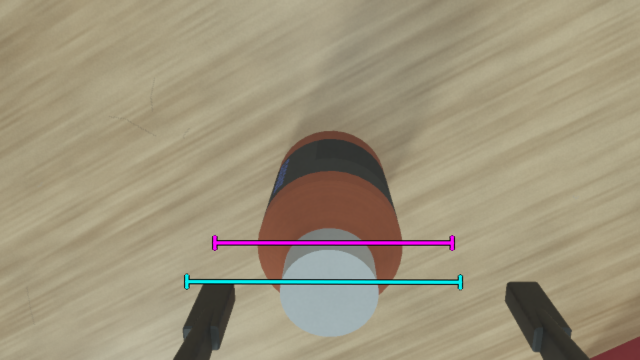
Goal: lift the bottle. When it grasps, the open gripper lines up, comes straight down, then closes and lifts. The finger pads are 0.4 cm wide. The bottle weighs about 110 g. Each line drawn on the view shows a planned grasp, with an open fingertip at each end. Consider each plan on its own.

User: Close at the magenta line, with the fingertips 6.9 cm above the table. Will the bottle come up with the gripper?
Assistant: Yes.

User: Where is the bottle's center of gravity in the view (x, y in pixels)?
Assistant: (330, 218)

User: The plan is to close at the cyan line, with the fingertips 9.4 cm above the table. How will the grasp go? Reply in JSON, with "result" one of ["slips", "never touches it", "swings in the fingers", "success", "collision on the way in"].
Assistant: {"result": "success"}
